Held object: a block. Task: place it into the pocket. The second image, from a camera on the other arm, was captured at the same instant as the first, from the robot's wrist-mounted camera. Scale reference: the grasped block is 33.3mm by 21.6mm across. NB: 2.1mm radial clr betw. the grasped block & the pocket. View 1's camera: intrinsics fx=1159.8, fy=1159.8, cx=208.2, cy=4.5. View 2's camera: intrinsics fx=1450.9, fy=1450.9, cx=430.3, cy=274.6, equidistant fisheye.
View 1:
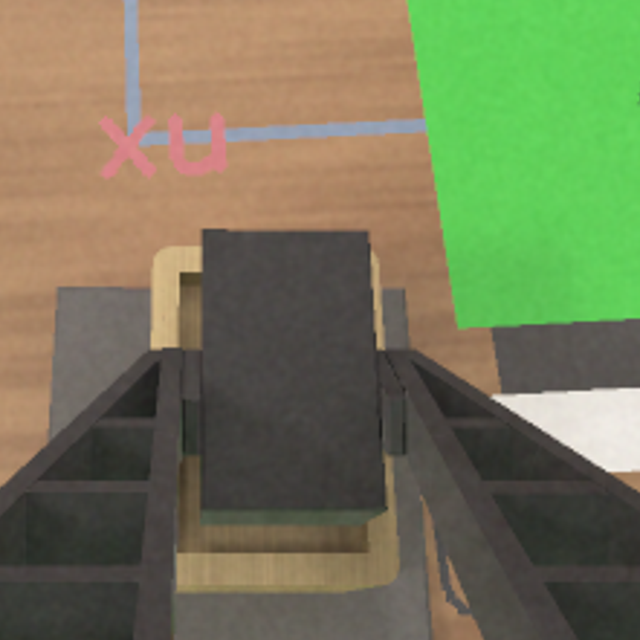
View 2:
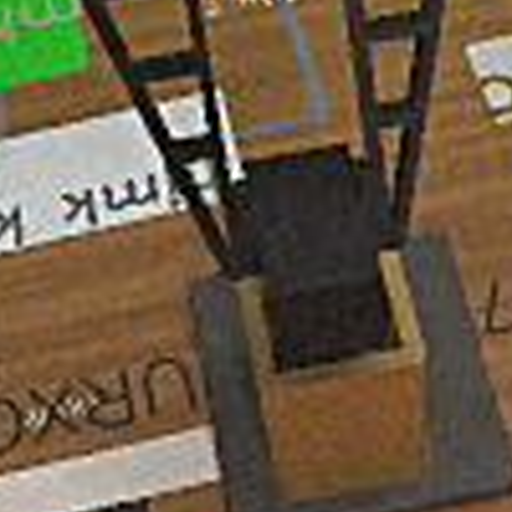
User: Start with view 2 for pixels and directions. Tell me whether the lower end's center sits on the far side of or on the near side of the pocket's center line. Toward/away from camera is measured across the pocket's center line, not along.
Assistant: near side
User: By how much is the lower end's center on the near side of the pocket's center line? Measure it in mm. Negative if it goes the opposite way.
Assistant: +1
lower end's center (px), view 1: (277, 395)
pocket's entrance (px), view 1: (269, 405)
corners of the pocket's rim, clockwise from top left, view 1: (179, 272), (352, 273), (369, 552), (175, 552)
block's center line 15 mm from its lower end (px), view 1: (284, 376)
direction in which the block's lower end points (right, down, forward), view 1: [-0.01, 0.47, 0.88]
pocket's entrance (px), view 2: (322, 285)
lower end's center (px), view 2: (317, 290)
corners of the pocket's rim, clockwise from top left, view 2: (246, 225), (365, 203), (403, 348), (275, 373)
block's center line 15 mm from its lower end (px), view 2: (312, 246)
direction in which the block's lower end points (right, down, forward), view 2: [0.01, 0.59, 0.81]
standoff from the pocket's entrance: 0 mm
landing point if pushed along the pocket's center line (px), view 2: (317, 291)
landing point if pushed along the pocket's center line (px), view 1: (277, 396)
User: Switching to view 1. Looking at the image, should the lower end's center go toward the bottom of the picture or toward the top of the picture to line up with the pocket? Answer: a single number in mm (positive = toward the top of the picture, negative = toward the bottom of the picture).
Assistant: -1
